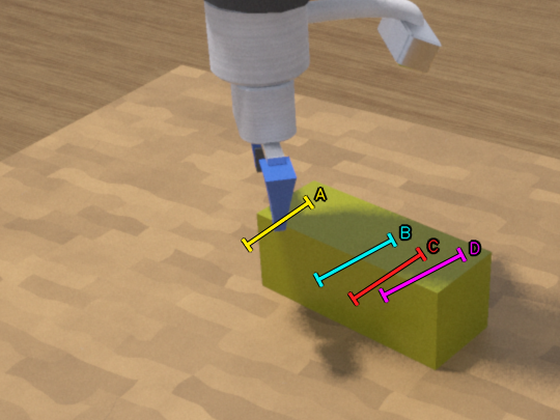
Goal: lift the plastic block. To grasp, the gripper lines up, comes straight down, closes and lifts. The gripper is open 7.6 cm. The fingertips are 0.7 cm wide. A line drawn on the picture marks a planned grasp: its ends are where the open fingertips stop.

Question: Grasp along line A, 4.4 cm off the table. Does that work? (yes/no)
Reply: no
